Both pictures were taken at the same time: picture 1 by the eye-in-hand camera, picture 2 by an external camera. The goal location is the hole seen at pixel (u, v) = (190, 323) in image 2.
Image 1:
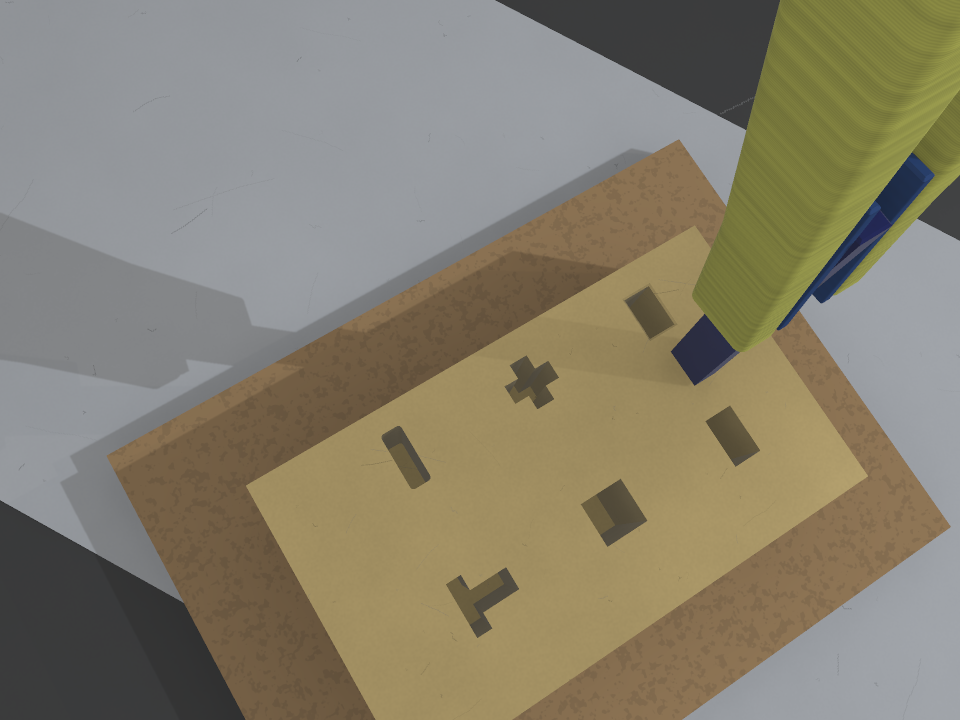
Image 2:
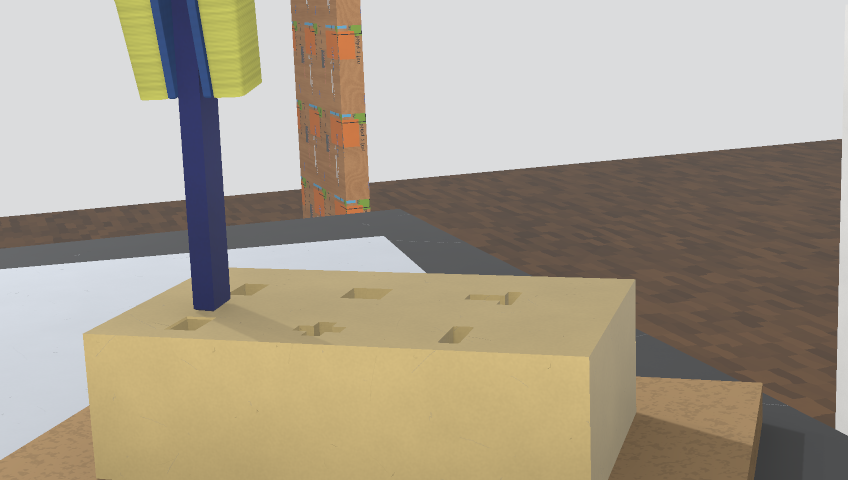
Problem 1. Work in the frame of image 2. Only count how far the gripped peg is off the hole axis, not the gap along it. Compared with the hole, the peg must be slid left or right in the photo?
Left

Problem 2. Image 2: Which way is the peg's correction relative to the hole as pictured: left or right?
Left

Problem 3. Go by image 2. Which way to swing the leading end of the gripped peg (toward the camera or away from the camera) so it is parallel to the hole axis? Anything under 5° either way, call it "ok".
ok

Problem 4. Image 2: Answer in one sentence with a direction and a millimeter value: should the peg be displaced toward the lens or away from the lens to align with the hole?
It should be displaced 16 mm toward the lens.

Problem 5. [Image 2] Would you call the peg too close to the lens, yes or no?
No
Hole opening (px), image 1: (649, 311)
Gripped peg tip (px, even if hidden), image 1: (691, 362)
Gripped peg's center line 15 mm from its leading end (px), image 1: (708, 346)
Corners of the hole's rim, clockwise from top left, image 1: (624, 299), (649, 285), (675, 323), (650, 338)
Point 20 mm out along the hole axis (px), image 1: (673, 287)
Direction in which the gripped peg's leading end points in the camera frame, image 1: [-0.02, 0.26, 0.97]
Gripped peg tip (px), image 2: (212, 305)
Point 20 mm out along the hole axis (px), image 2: (184, 249)
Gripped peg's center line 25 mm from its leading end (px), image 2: (206, 217)
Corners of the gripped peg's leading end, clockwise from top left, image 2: (196, 310), (211, 299), (228, 300), (213, 311)
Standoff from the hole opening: 1 mm
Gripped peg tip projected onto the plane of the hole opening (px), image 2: (212, 307)
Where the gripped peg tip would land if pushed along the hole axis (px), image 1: (691, 363)
